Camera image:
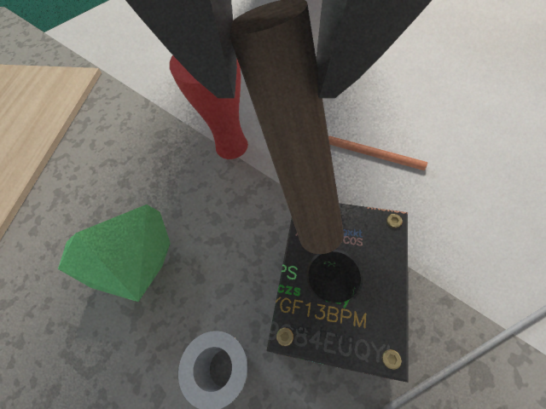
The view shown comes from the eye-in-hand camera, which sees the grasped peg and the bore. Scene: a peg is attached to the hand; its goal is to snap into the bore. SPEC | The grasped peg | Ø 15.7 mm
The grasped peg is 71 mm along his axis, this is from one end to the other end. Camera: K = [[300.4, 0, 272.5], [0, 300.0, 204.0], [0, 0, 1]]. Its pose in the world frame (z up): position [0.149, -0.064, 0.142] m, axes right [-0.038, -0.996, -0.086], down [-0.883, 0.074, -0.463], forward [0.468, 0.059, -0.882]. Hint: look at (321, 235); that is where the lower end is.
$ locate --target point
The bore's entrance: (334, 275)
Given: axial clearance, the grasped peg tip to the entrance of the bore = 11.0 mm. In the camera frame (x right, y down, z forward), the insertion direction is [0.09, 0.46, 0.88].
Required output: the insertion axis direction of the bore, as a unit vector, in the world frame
[0.00, 0.00, -1.00]
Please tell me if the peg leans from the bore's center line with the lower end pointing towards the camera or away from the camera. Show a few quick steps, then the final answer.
Lower end at (321, 235)
50 mm back along its center line: (290, 113)
If it were straight, that would be at (334, 146)
The difference has a component of 32.1 px away from the camera
At about 3.52 px/mm, that's 32.1 / 3.52 = 9.1 mm
Its top leans asin(9.1 / 50) = 10° that way, so its lower end points towards the camera
=> Towards
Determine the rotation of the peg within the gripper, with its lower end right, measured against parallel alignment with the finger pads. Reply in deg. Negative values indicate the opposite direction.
15
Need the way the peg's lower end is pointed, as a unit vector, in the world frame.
[-0.25, -0.17, -0.95]
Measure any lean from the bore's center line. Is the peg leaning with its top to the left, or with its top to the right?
Top to the left
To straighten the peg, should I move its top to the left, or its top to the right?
Top to the right
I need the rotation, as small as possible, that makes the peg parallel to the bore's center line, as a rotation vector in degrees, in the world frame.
[10, -15, 0]
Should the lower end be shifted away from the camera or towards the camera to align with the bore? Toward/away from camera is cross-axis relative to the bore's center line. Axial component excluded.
Towards
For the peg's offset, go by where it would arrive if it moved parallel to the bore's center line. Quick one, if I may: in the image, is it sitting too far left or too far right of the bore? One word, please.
left
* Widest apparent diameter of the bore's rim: 54 px
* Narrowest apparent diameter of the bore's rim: 50 px
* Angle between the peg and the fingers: 23°
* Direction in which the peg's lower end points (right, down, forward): [0.26, 0.65, 0.71]
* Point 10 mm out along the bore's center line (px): (337, 268)
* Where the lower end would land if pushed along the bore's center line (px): (319, 245)
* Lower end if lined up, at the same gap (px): (337, 267)
